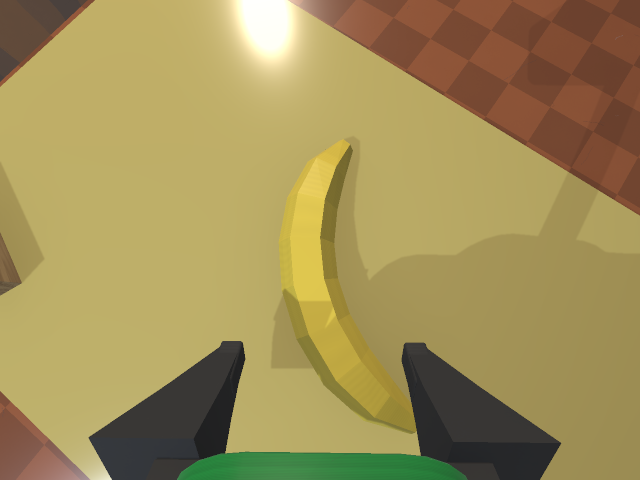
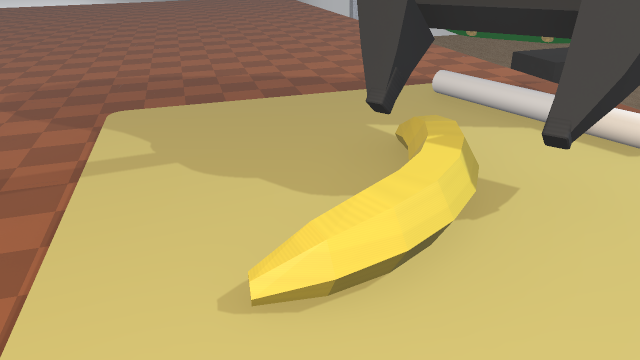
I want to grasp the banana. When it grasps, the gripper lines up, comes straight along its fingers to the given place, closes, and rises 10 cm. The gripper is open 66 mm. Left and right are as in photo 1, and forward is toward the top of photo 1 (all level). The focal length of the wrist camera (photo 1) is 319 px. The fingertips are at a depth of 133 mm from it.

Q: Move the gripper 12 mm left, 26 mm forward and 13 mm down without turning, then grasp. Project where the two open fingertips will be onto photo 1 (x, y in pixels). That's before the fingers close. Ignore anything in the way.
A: (227, 288) and (366, 289)

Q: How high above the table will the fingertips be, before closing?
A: 14 mm

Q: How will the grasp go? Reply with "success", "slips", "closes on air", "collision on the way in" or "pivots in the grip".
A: success
